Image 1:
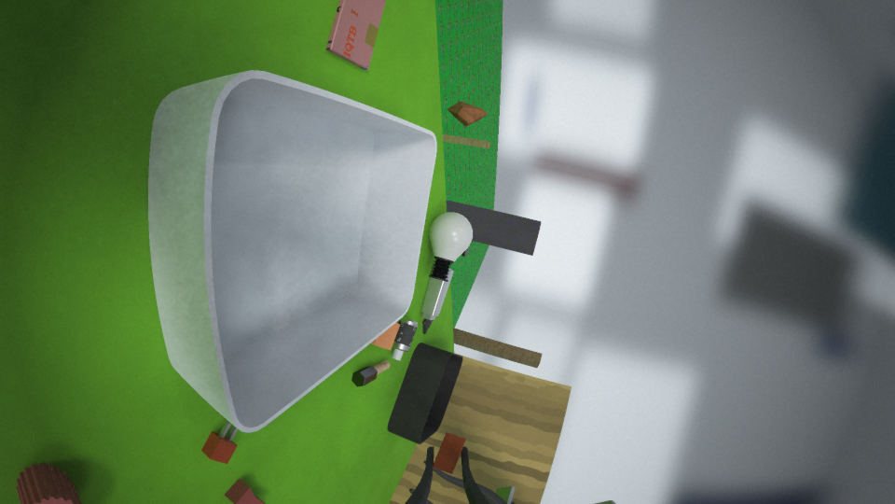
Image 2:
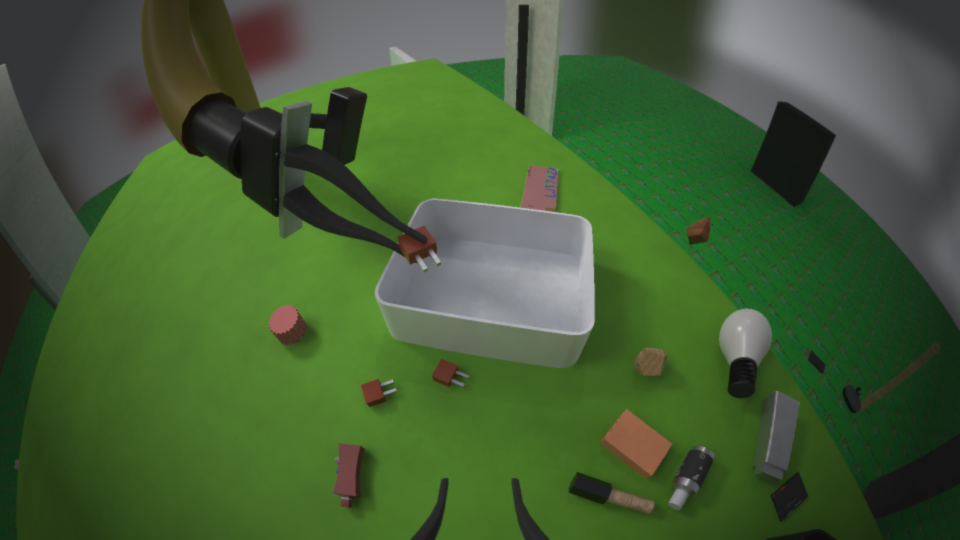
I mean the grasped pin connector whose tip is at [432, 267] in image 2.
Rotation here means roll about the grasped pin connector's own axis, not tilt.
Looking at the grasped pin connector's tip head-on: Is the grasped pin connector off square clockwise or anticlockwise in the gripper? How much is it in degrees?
anticlockwise, 21°

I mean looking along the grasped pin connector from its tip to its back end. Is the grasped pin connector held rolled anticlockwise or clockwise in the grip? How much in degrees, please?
anticlockwise, 21°

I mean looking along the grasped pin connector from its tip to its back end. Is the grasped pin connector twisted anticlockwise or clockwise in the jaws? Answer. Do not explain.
anticlockwise

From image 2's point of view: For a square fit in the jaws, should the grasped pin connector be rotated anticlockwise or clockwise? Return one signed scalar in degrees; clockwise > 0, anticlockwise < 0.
21
